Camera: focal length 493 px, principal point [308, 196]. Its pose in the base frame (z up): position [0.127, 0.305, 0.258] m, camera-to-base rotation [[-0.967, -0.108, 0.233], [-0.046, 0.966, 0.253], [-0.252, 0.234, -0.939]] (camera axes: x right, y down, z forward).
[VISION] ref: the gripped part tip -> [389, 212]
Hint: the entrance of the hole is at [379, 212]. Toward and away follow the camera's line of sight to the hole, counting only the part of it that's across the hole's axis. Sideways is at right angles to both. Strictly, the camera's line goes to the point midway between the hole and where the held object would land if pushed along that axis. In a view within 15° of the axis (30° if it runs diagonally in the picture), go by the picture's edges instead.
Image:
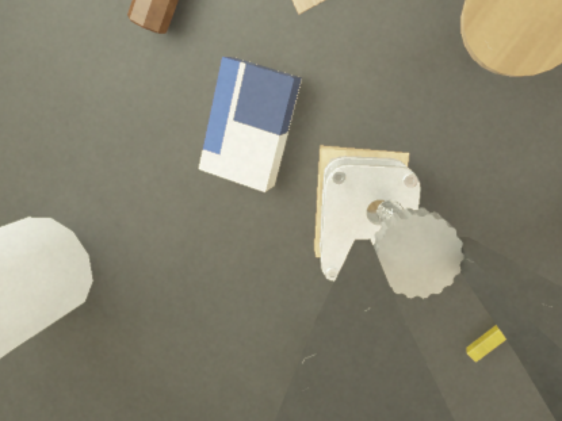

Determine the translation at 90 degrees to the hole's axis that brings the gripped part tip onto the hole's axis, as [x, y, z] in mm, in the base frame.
[3.1, 2.6, 0.8]
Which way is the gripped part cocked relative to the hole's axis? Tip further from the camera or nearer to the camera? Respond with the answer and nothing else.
Further
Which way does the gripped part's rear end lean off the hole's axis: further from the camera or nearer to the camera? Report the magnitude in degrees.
3° nearer
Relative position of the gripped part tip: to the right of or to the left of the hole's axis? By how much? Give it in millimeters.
4 mm right
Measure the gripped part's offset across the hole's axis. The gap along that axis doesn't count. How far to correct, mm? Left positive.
4 mm
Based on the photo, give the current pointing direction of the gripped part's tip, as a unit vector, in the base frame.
[0.25, 0.05, -0.97]
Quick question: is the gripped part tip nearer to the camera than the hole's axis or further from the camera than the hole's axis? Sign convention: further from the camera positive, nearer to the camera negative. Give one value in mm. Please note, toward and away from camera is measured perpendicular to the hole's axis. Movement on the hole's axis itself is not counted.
0
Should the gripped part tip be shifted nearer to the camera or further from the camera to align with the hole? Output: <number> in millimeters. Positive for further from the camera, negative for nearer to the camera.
0
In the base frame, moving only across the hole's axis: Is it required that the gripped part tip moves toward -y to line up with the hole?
No
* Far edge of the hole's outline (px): [385, 223]
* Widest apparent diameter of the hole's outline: 27 px
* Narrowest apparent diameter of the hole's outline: 25 px
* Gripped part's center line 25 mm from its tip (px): [399, 227]
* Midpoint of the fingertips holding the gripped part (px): [409, 246]
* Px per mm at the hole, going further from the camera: 2.1
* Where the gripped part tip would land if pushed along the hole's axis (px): [387, 207]
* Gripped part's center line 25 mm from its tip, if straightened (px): [400, 230]
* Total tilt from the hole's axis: 3°
